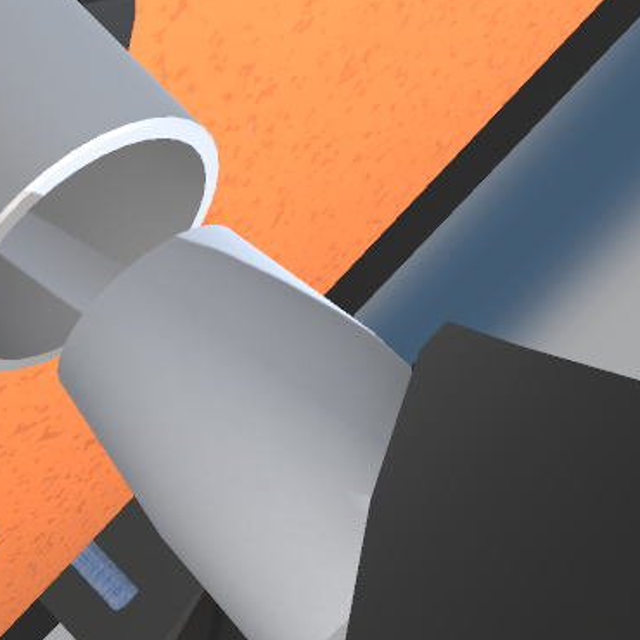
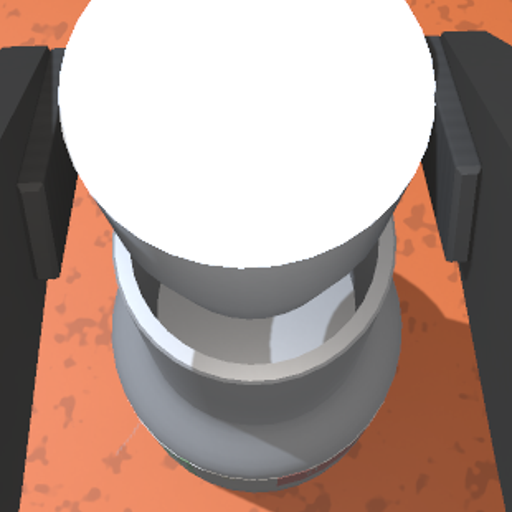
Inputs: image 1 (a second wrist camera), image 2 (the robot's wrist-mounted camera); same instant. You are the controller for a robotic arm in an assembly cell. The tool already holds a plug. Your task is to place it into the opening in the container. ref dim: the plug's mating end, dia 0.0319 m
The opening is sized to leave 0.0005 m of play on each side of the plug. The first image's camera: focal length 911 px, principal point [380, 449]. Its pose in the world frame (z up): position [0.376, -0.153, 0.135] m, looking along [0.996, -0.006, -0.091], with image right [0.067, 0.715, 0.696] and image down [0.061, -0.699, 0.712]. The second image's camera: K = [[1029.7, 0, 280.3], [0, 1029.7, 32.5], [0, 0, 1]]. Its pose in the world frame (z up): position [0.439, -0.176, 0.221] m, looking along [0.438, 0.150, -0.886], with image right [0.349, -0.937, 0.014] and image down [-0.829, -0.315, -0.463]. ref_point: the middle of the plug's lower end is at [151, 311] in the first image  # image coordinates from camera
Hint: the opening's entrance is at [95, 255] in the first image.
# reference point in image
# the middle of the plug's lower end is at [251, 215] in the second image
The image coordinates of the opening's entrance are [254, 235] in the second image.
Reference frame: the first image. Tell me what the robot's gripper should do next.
It's lined up and straight, so guide it straight in.
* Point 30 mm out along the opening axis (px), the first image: [277, 444]
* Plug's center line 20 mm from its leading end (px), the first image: [273, 438]
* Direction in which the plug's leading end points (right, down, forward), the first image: [-0.70, -0.71, 0.09]
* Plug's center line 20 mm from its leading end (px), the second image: [250, 158]
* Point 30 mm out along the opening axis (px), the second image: [252, 154]
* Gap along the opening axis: 9 mm
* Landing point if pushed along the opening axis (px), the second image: [252, 236]
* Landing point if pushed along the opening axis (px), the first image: [96, 253]
